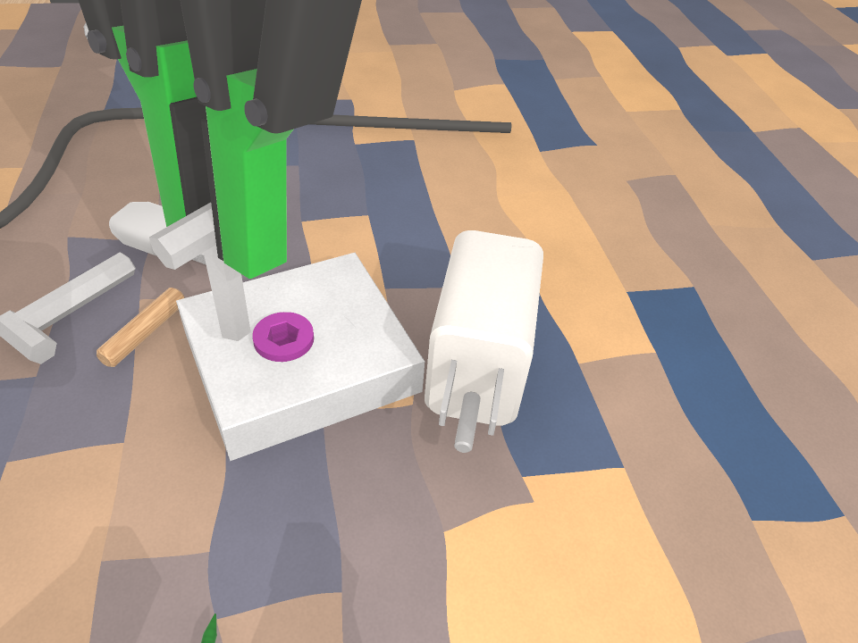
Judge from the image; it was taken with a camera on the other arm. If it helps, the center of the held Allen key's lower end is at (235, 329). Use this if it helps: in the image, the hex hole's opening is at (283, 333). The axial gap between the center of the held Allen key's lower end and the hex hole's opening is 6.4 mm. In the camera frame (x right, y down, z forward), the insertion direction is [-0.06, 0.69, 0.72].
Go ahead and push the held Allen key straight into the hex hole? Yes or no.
No. Tilt the held Allen key's tail end 6 degrees farther from the camera, pivoting on its bottom. Twist it 23 degrees clockwise, as seen from its tail end. Shift the held Allen key 12.8 mm right and 1.9 mm farther from the camera. Then guide it straight in.
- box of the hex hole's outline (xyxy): [267, 322, 298, 344]
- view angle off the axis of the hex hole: 43 degrees
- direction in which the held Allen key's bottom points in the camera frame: [-0.10, 0.62, 0.78]
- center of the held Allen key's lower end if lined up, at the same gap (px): (280, 317)
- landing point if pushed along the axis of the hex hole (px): (238, 345)
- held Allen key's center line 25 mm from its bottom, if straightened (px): (221, 261)
